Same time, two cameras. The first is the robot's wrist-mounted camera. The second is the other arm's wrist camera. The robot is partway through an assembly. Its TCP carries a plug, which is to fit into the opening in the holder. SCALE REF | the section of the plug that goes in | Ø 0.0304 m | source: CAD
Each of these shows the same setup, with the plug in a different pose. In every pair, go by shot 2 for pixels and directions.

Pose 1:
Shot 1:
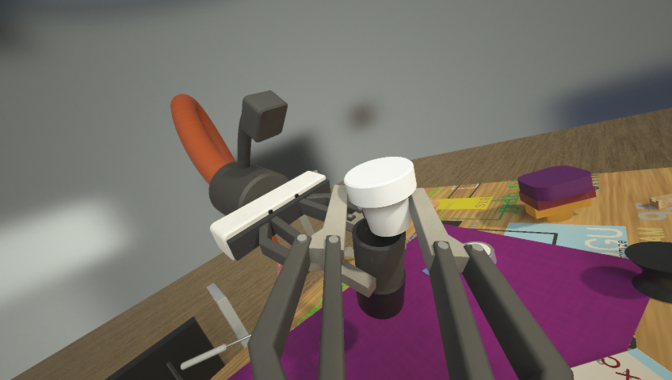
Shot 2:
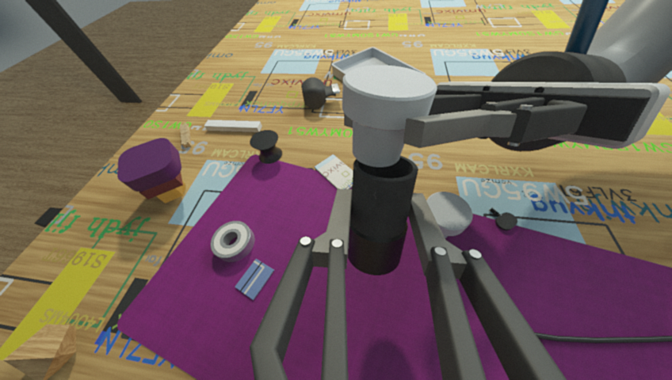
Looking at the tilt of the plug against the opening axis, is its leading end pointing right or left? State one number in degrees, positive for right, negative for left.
-4

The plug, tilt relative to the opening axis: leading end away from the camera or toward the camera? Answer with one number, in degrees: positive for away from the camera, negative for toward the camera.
11
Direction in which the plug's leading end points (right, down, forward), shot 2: [-0.03, 0.71, 0.70]

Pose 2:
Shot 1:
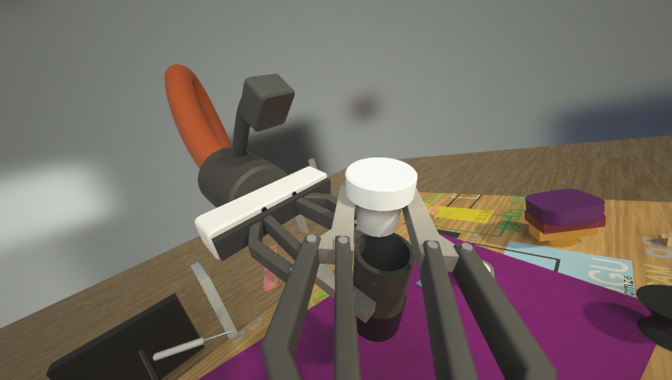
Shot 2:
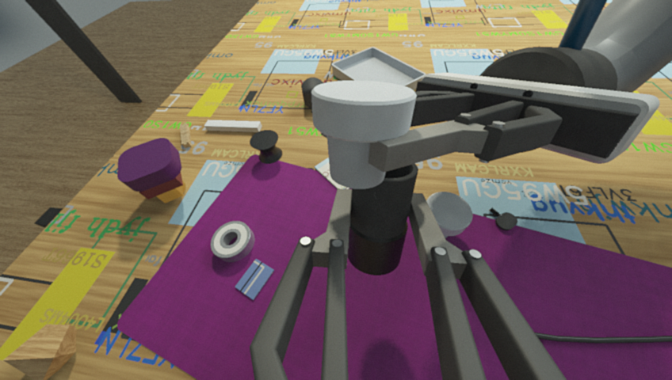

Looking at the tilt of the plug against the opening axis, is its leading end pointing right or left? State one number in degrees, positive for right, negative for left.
-1

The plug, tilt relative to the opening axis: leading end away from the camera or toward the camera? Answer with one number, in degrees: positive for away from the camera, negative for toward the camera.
2
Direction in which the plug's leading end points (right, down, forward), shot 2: [-0.01, 0.82, 0.57]

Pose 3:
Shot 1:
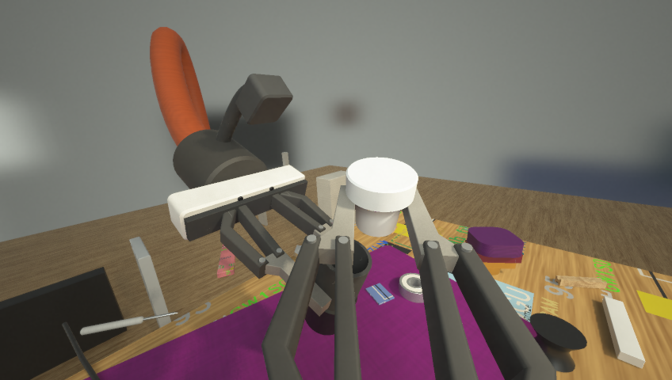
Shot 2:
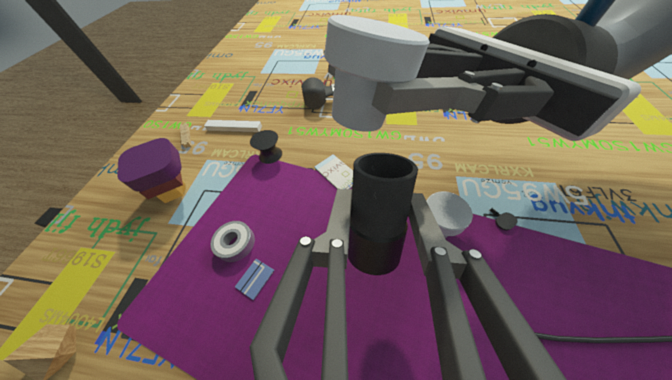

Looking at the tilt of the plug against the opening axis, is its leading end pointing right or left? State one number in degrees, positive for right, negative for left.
-11

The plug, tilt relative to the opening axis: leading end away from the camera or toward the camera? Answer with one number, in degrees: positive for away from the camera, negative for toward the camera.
9
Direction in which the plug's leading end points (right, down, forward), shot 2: [-0.16, 0.71, 0.68]

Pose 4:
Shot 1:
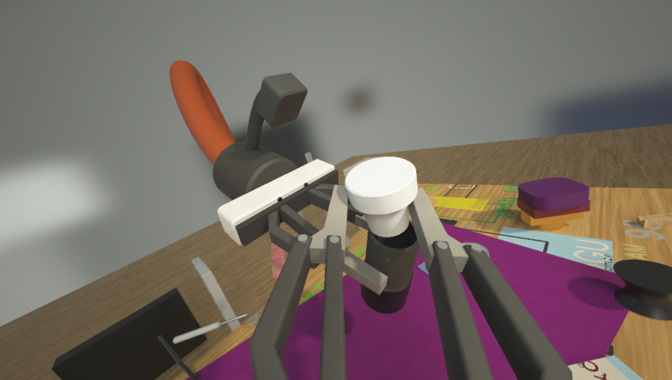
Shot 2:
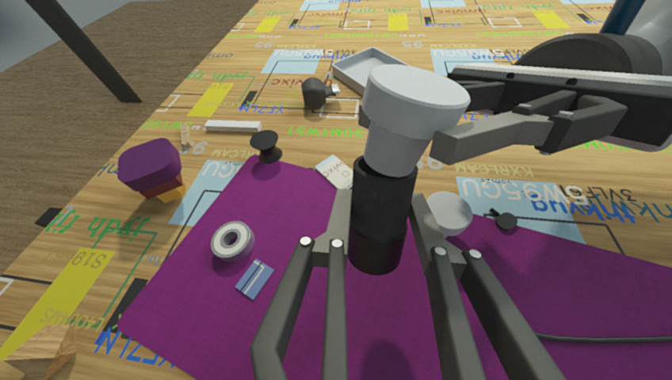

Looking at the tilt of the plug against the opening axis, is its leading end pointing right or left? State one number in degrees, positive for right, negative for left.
-11

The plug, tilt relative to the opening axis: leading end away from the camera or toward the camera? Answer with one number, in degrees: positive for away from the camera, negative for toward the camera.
10
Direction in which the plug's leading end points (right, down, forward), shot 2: [-0.15, 0.70, 0.70]

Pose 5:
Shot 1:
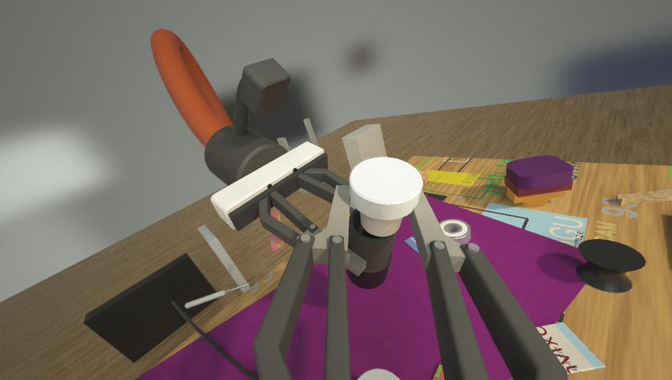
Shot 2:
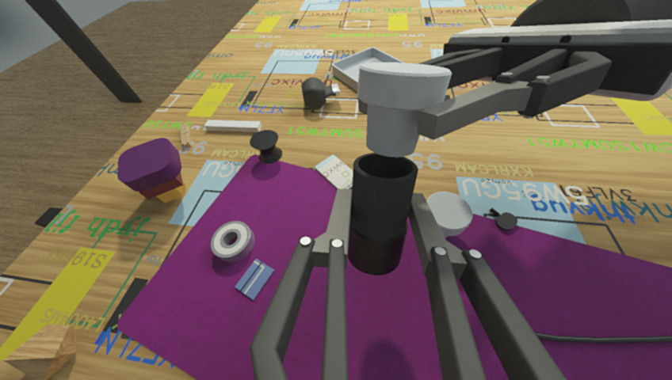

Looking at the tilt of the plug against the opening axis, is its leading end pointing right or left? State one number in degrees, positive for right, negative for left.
-2

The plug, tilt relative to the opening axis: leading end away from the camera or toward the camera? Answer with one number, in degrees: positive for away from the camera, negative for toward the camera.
1
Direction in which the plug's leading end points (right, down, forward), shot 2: [-0.03, 0.82, 0.57]
